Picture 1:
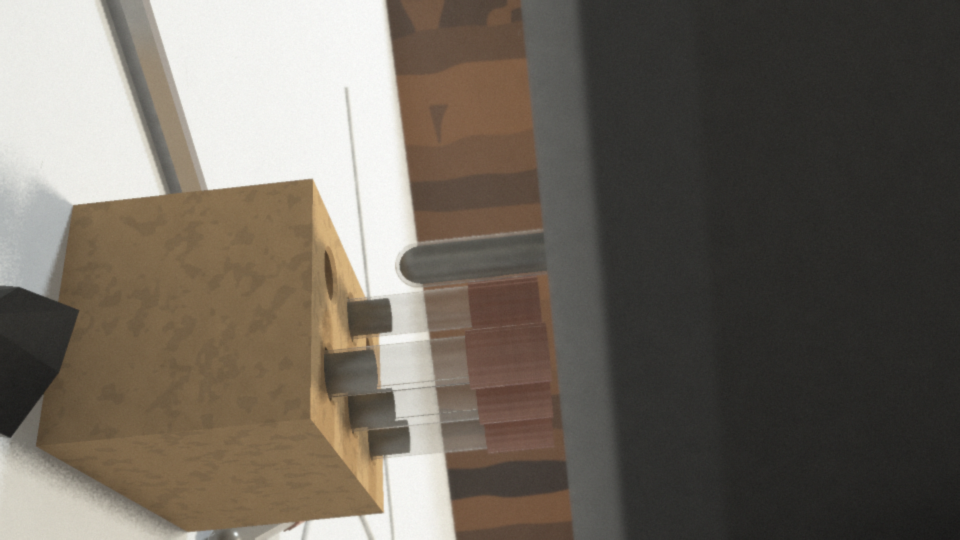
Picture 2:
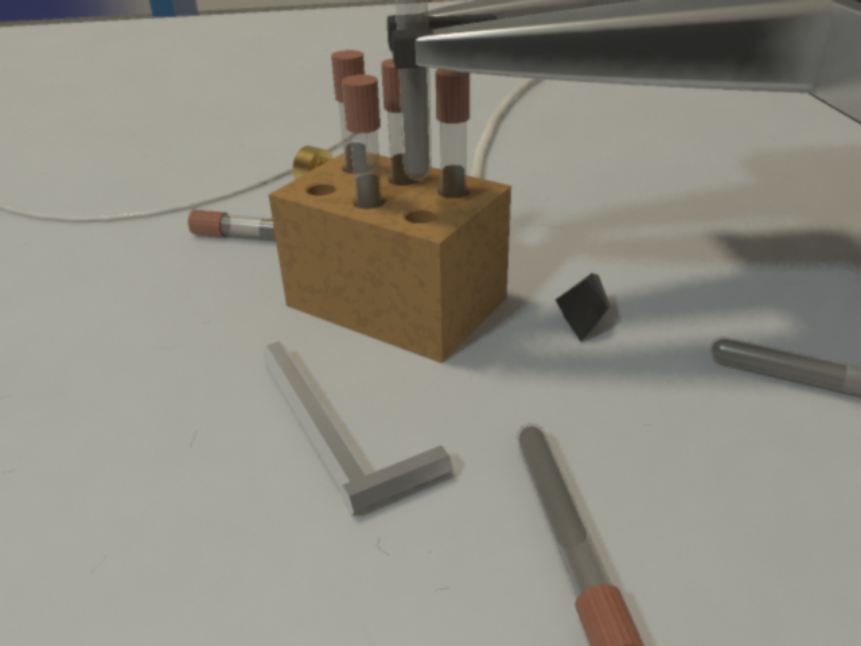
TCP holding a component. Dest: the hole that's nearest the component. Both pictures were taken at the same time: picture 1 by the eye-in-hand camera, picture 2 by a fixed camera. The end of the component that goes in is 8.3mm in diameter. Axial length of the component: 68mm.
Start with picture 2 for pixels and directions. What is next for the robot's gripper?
It's lined up and straight, so slide it straight in.

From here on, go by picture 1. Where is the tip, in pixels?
[395, 267]

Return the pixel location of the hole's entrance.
[331, 275]

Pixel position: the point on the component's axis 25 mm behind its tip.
[530, 253]

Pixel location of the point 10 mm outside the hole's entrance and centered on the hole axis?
[384, 269]

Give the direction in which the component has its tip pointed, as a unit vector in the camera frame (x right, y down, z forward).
[-0.99, 0.11, 0.04]

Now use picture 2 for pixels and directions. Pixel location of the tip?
[418, 178]

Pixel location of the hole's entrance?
[420, 215]

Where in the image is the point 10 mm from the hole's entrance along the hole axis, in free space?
[419, 184]

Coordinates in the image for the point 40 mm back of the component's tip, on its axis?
[412, 37]

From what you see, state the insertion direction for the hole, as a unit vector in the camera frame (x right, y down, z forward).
[0.02, 0.82, 0.57]

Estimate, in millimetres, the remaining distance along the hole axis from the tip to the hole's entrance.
11.9 mm

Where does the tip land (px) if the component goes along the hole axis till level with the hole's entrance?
[419, 215]

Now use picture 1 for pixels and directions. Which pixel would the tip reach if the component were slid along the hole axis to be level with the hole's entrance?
[331, 274]
